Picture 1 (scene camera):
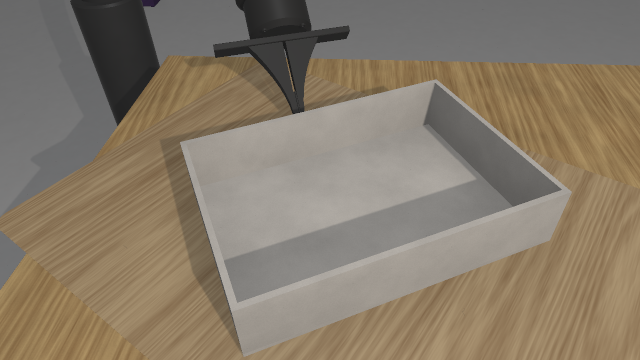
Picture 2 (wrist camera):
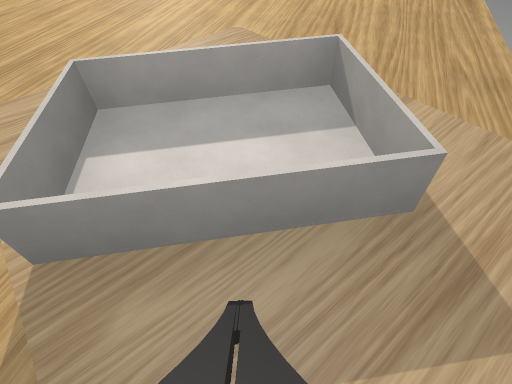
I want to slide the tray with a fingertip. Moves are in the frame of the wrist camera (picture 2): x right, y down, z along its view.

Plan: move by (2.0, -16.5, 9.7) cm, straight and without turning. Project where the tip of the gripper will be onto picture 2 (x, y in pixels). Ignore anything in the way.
(273, 40)

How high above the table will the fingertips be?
5.0 cm

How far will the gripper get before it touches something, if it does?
About 4.6 cm
